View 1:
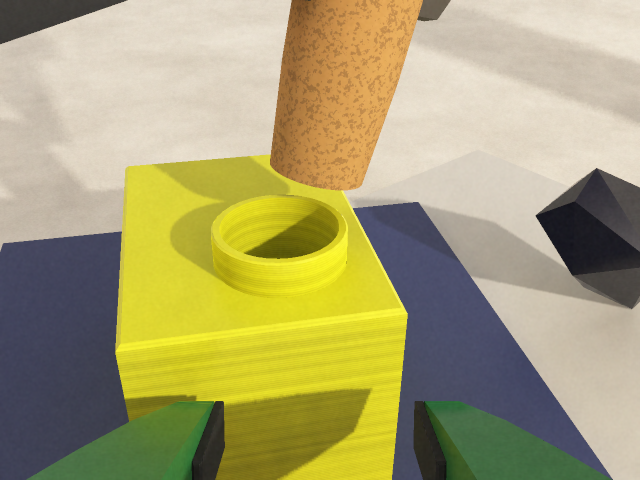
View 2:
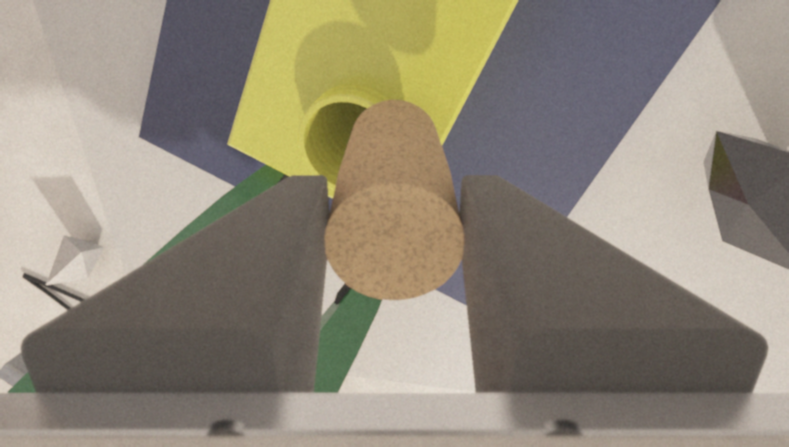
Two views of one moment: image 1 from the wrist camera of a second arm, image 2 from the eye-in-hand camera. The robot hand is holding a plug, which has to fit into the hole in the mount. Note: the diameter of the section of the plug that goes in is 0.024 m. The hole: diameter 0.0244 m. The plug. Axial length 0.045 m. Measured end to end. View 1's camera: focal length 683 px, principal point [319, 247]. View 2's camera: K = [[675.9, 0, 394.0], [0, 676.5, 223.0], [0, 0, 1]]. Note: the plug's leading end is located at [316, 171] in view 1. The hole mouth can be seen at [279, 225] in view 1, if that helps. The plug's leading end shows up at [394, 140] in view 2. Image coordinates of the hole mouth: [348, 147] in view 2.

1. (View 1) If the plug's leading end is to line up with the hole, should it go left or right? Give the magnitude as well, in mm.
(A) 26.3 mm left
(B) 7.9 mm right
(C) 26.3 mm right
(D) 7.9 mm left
D

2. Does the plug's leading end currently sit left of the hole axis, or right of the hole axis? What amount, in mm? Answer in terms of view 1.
7.9 mm right

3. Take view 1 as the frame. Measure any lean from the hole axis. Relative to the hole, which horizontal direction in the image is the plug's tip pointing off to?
Left

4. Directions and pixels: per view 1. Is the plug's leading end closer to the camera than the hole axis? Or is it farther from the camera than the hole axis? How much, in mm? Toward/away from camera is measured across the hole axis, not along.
12.6 mm farther

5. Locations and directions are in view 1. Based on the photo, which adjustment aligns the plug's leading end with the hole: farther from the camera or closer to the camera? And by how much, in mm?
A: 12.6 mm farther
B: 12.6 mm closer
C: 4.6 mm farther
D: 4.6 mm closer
B

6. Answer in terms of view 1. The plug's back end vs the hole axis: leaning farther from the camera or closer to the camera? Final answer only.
farther
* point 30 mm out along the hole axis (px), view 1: [275, 83]
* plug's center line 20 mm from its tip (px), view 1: [337, 80]
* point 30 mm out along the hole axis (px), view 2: [305, 204]
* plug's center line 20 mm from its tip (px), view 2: [394, 180]
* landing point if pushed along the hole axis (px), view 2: [400, 130]
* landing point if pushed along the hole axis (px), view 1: [316, 196]

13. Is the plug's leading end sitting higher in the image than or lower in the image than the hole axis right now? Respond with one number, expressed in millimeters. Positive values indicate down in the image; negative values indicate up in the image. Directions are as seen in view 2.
-6.2

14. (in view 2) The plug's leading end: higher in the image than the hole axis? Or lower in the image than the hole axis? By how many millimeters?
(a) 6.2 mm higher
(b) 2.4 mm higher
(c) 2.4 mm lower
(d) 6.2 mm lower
a
